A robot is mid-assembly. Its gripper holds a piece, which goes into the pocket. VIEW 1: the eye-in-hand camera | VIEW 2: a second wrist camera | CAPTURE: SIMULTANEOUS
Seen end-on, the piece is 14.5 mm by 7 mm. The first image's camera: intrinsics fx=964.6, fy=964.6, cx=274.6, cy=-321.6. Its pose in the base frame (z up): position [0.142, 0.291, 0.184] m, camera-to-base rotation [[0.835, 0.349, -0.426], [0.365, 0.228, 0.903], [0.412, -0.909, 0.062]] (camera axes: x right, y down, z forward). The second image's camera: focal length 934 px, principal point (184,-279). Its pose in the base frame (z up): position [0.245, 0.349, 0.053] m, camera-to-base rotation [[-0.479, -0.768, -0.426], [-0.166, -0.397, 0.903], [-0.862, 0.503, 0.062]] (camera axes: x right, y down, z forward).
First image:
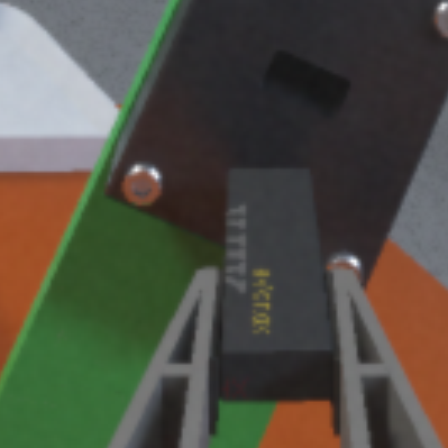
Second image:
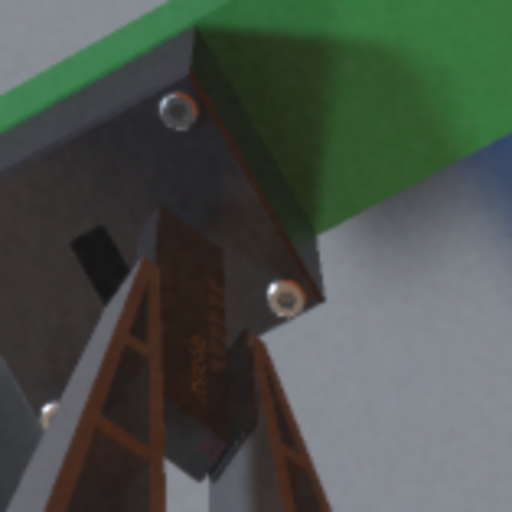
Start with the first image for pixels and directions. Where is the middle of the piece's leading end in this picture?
(269,187)

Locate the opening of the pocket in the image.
(306,84)

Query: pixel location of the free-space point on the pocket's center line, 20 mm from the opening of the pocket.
(315,130)

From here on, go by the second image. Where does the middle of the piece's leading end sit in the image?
(181,242)

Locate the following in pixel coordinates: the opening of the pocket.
(105,268)

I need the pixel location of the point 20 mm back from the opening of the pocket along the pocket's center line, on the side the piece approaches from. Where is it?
(88,339)

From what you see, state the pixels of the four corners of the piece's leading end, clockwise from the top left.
(160,203), (225,250), (202,281), (138,234)

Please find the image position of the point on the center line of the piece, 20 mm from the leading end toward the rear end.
(177,309)

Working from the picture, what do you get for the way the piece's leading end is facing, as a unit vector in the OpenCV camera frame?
[0.03, 0.01, 1.00]

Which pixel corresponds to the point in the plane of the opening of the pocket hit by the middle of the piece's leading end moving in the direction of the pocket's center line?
(183,225)

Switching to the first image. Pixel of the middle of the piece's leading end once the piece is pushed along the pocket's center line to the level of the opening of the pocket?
(268,172)

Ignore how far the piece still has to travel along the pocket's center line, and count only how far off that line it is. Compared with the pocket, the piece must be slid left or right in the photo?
Right

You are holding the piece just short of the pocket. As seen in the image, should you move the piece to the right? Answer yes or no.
Yes

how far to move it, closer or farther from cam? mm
closer, 14.6 mm

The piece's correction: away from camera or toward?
Toward the camera.

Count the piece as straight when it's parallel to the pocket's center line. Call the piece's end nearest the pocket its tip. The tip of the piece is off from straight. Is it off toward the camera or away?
toward

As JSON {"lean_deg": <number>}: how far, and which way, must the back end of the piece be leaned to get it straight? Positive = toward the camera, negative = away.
{"lean_deg": 3}

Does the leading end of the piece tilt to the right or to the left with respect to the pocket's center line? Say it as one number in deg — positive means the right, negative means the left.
+1

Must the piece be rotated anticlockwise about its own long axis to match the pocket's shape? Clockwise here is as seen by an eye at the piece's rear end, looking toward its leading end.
no

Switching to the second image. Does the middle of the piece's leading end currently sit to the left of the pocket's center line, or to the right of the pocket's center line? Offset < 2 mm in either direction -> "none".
right
